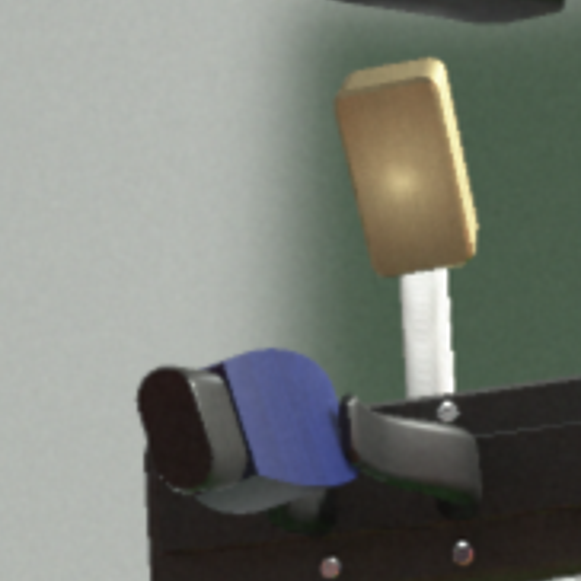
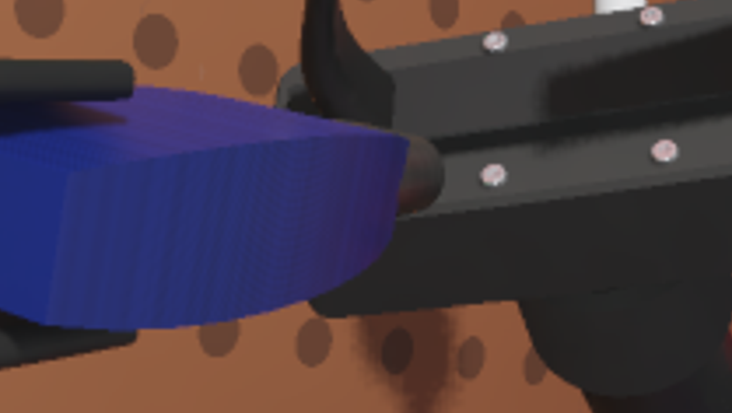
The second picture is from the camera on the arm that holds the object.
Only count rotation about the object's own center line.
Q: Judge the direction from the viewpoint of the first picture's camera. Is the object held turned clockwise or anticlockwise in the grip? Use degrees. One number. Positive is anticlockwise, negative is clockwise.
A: 12
